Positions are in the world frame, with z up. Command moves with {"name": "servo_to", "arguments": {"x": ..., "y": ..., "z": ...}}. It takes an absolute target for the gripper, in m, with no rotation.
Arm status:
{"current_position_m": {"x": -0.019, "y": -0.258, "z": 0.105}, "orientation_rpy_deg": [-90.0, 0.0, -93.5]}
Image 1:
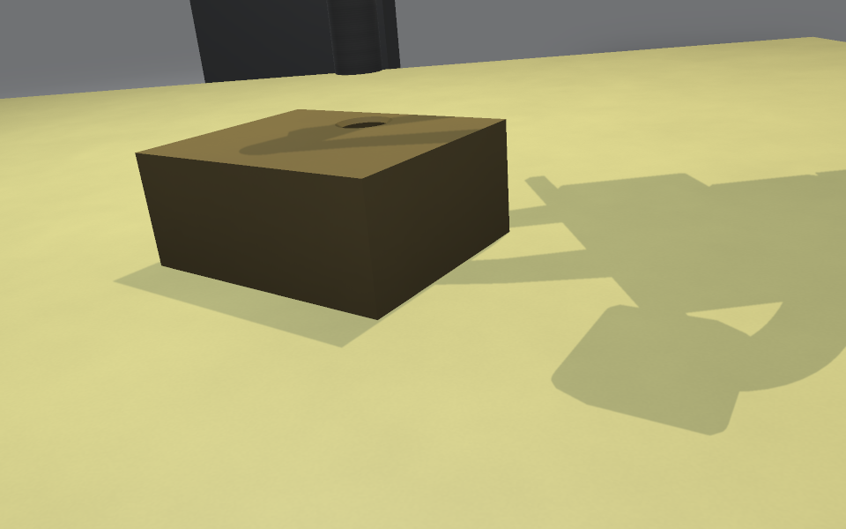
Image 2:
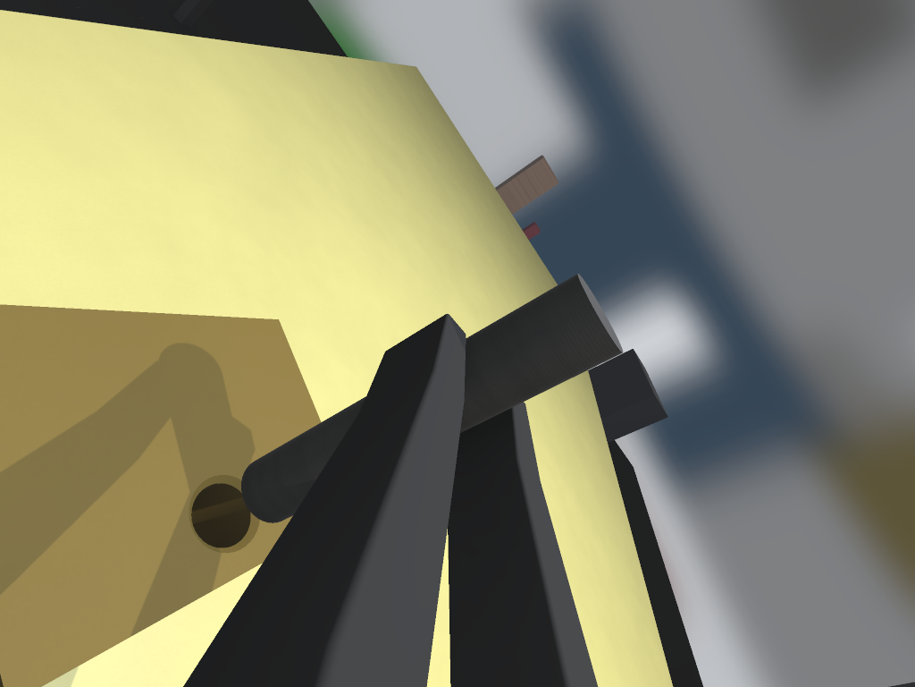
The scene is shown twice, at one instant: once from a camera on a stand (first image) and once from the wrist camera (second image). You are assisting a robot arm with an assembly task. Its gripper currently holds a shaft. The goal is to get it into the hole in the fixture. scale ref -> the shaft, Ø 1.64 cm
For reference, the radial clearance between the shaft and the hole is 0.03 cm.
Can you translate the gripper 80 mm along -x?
{"name": "servo_to", "arguments": {"x": -0.099, "y": -0.258, "z": 0.105}}
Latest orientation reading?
[-90.0, 0.0, -93.5]
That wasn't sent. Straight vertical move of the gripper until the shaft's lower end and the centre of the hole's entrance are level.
{"name": "servo_to", "arguments": {"x": -0.019, "y": -0.258, "z": 0.088}}
